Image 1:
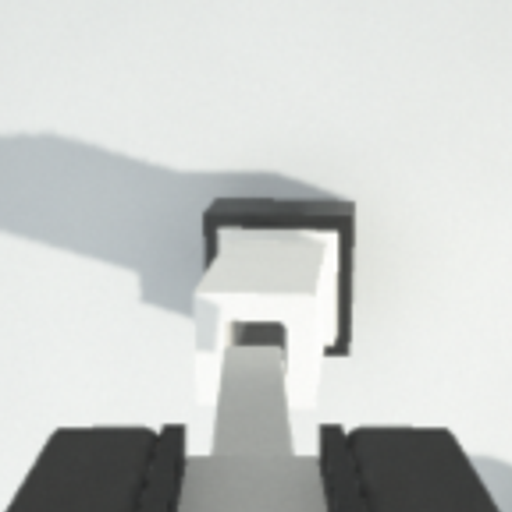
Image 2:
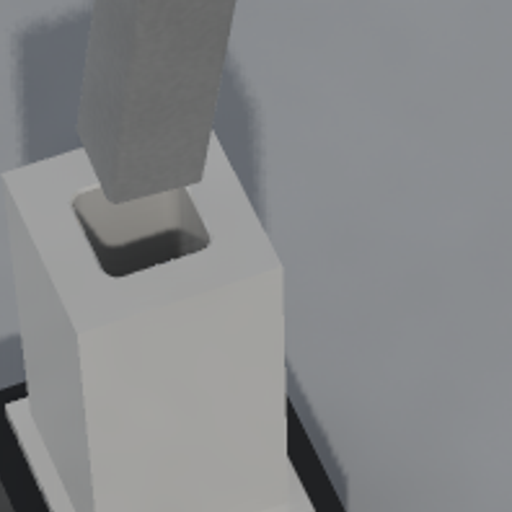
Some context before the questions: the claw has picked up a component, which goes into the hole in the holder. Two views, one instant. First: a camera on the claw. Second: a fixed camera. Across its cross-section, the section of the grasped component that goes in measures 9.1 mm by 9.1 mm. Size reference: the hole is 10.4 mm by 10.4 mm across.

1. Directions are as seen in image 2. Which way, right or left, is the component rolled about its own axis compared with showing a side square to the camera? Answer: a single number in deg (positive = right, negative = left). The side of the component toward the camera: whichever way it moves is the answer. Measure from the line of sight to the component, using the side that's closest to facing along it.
29
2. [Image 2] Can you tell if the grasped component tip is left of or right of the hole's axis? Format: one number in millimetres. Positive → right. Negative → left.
0.3
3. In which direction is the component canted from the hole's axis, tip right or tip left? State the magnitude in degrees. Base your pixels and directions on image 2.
8 deg left
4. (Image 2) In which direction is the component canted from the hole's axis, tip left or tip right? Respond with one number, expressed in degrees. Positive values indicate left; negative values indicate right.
8
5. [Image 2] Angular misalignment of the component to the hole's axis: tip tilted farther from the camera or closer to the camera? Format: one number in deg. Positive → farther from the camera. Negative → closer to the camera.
5
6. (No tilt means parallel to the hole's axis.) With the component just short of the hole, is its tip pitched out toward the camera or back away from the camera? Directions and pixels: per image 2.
Back away from the camera
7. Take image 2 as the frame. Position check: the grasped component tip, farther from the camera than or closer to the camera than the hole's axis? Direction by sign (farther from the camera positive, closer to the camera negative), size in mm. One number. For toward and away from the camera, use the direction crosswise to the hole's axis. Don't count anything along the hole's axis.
-0.9
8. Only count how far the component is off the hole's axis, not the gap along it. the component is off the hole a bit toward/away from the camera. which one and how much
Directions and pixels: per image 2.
toward, 0.9 mm
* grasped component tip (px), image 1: (252, 373)
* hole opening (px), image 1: (254, 351)
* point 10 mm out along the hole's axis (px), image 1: (247, 372)
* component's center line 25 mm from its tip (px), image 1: (252, 424)
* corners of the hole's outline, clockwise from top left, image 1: (223, 320), (286, 322), (285, 381), (224, 378)
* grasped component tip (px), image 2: (139, 154)
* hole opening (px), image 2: (140, 219)
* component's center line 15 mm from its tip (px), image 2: (155, 55)
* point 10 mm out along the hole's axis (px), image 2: (135, 150)
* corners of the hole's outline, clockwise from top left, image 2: (67, 195), (173, 161), (214, 243), (108, 278)
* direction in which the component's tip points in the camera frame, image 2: [-0.15, 0.47, 0.87]
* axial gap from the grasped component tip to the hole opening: 10.4 mm
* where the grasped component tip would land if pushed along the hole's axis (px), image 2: (144, 226)
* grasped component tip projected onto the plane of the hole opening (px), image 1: (260, 351)
